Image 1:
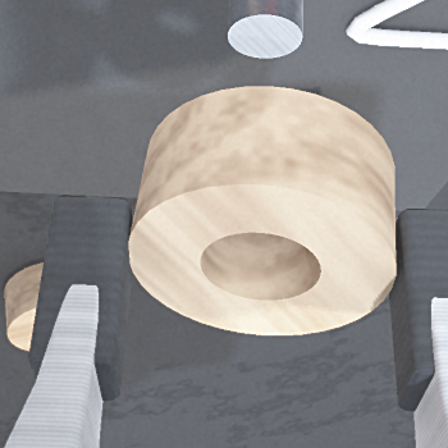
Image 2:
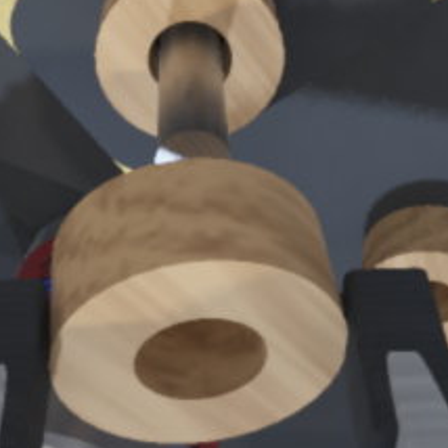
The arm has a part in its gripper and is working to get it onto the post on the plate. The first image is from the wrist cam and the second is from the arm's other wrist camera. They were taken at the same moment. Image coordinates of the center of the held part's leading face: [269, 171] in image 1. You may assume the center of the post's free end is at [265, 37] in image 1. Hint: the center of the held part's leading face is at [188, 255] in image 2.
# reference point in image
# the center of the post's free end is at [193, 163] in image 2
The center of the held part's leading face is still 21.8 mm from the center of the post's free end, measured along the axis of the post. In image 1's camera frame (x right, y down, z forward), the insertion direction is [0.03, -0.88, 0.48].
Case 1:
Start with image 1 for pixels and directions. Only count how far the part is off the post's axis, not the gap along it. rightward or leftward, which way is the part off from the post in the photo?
rightward

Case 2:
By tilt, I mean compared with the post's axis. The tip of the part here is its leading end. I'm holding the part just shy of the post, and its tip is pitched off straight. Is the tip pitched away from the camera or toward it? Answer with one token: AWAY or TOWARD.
AWAY

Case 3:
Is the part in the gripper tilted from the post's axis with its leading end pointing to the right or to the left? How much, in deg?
Right, 4 degrees

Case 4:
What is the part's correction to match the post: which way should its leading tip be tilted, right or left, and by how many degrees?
Left, 4 degrees
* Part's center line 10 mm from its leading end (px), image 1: [263, 232]
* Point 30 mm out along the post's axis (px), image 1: [261, 227]
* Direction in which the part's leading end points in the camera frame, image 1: [0.10, -0.76, 0.64]
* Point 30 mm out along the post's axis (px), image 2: [198, 298]
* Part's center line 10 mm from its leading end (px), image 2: [196, 321]
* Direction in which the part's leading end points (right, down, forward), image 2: [-0.12, -0.64, 0.76]
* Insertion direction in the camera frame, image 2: [-0.05, -0.47, 0.88]
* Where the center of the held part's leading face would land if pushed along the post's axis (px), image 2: [186, 163]
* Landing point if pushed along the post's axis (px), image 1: [271, 37]

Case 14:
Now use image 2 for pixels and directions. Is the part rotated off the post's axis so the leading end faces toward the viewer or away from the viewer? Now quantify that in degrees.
Toward, 12 degrees

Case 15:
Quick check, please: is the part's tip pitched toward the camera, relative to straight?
Yes
